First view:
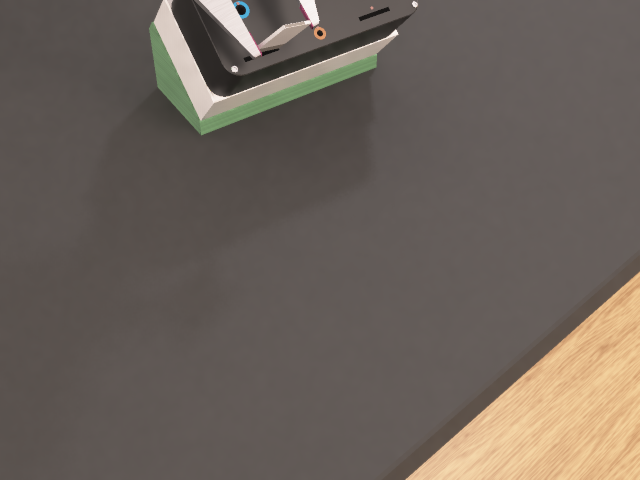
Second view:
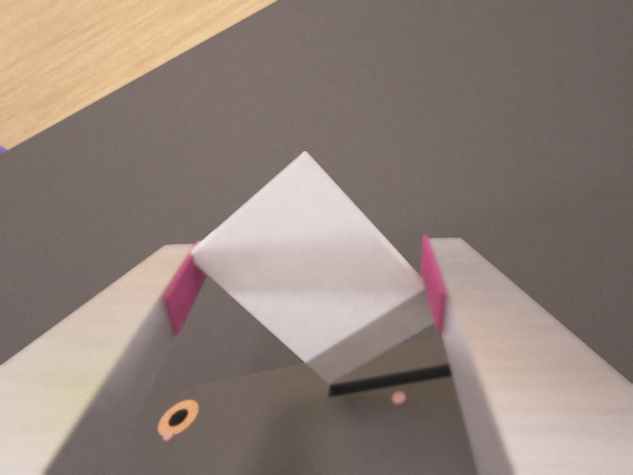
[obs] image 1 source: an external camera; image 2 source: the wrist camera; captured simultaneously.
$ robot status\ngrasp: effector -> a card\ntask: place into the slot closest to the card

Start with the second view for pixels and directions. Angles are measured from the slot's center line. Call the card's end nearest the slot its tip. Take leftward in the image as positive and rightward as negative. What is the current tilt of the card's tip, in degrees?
-21°
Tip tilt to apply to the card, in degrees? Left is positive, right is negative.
+21°
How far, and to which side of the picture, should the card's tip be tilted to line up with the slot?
21° to the left
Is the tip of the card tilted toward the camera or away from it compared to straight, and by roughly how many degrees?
Toward the camera, 6°
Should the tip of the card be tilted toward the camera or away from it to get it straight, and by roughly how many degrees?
Away from the camera, 6°
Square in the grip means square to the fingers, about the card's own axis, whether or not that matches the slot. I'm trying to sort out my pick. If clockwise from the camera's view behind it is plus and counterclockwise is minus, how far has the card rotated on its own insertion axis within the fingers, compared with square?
5°
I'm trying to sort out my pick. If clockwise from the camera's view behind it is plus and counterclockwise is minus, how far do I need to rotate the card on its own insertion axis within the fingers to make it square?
-5°
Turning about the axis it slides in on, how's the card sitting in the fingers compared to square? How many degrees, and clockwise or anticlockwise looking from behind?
5 degrees clockwise
